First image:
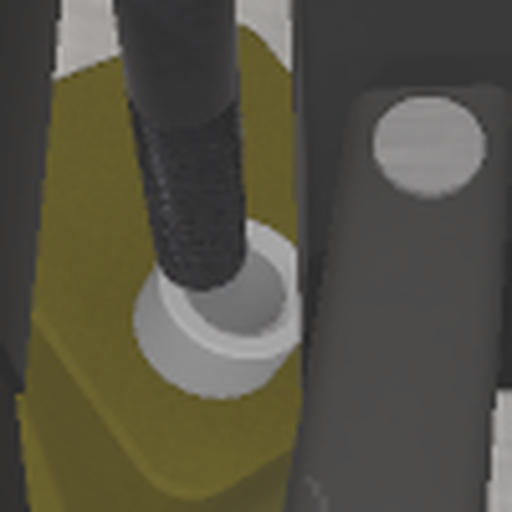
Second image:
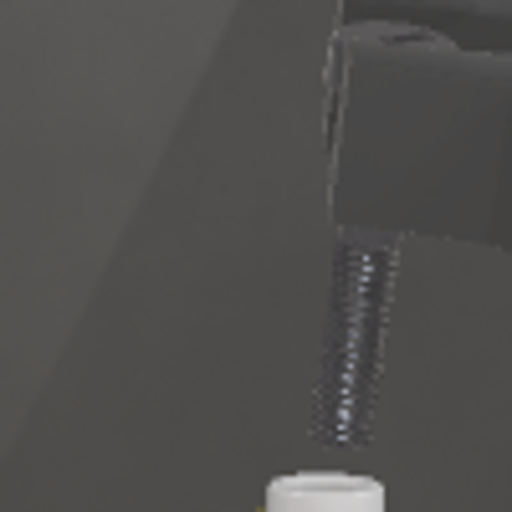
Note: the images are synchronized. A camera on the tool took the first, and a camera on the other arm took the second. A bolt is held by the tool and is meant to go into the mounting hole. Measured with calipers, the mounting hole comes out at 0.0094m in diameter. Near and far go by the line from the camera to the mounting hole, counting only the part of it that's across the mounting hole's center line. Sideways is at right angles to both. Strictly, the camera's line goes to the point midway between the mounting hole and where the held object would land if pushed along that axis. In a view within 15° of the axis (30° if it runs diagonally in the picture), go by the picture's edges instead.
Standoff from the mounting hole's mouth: 7.2 mm
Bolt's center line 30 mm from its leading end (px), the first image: x=180, y=61
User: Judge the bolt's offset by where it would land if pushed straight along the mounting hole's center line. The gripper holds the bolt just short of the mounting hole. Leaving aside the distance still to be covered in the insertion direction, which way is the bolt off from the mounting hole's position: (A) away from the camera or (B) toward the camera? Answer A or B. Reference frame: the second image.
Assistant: B
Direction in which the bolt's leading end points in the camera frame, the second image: [-0.08, 0.87, 0.49]
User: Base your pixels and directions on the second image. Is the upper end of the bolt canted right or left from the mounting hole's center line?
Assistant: Right
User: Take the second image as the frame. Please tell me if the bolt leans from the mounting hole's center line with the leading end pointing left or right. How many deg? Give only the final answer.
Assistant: Left, 6°
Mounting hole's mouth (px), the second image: x=325, y=483
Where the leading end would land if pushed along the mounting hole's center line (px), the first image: x=178, y=289
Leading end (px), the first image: x=201, y=251
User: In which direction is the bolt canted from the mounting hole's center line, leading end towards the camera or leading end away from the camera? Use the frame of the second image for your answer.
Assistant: Away
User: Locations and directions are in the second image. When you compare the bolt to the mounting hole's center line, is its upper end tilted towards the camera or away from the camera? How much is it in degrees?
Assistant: Towards, 19°
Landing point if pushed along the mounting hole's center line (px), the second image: x=339, y=492
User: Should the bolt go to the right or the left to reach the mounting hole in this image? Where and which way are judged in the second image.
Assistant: The left
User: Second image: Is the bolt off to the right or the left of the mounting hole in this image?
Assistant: The right
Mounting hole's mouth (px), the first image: x=240, y=283
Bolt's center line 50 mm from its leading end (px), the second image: x=393, y=61
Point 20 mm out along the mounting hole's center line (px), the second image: x=327, y=331
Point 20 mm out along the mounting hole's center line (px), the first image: x=315, y=167
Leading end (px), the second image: x=340, y=436
